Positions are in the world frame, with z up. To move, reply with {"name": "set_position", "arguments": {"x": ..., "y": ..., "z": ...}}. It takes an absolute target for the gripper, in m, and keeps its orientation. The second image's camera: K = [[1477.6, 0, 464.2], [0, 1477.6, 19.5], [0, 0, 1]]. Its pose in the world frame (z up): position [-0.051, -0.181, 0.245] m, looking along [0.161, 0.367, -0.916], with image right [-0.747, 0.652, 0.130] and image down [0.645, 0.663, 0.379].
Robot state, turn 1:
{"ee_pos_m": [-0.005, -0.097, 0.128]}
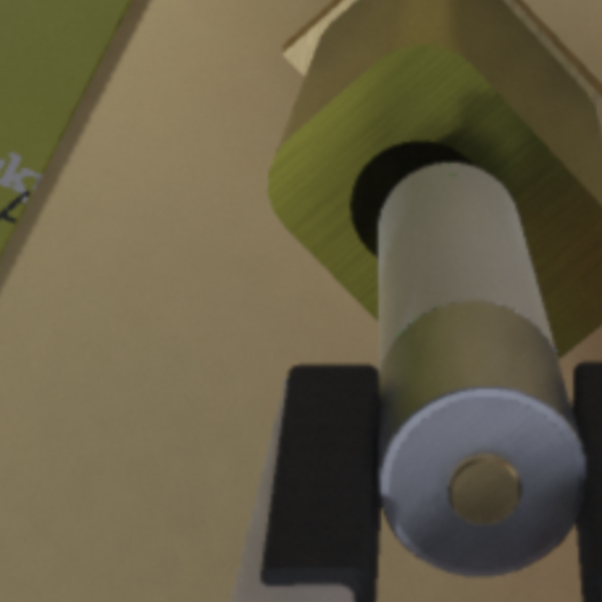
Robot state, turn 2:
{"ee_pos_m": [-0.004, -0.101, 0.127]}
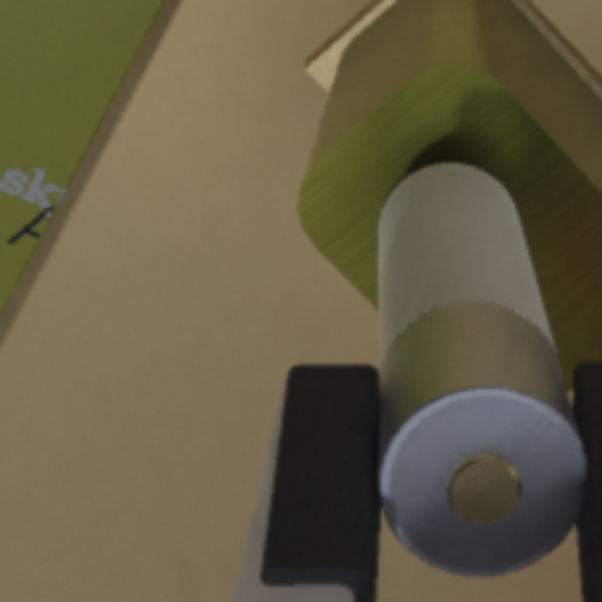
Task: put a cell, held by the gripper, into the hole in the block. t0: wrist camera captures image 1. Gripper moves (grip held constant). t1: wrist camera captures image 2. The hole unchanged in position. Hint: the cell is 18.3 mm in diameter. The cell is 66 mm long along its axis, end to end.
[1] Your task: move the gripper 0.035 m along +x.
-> {"name": "set_position", "arguments": {"x": 0.031, "y": -0.101, "z": 0.127}}
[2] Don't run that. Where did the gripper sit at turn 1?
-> [-0.005, -0.097, 0.128]
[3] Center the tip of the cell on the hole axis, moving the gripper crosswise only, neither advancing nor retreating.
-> {"name": "set_position", "arguments": {"x": -0.002, "y": -0.099, "z": 0.127}}
